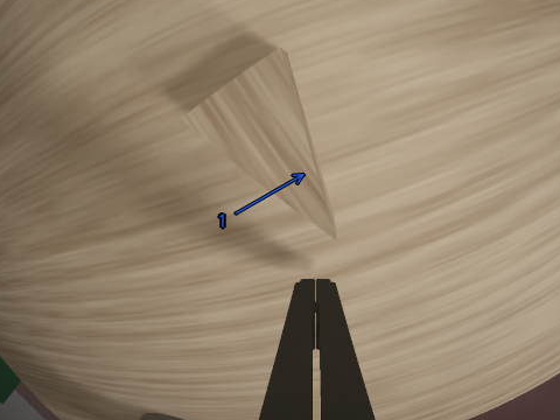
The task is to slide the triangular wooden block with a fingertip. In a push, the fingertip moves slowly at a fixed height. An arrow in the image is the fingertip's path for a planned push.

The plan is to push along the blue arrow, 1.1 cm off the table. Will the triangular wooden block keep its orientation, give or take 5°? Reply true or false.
false
